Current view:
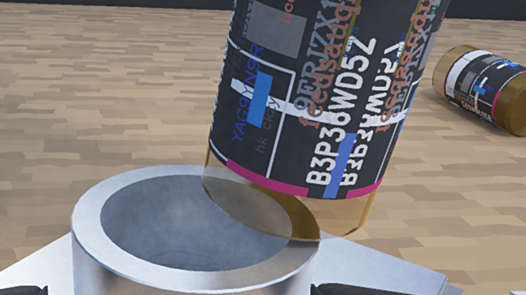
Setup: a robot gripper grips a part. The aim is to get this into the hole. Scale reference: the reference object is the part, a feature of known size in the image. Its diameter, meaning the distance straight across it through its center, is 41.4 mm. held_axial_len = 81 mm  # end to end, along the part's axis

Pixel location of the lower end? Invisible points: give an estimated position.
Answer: (282, 197)
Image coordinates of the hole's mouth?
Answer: (196, 216)
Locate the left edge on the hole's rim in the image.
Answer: (103, 205)
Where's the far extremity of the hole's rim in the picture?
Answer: (206, 175)
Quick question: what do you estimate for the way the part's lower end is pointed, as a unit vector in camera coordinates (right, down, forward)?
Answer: [-0.15, 0.83, 0.53]
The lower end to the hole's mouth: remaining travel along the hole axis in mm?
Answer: 2.0 mm
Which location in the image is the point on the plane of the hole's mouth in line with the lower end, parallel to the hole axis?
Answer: (281, 204)
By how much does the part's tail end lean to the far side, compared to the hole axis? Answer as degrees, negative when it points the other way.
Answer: -2
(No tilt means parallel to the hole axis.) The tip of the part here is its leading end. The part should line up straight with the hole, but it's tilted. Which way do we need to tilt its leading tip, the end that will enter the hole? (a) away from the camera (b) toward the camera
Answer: b
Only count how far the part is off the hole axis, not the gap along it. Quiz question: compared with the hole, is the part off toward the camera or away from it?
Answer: Away from it
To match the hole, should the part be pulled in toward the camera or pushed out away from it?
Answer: Pulled in
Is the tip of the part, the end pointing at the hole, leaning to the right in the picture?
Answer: No
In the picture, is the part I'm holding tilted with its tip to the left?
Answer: Yes
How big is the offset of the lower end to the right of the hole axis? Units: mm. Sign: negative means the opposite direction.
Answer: 20.1
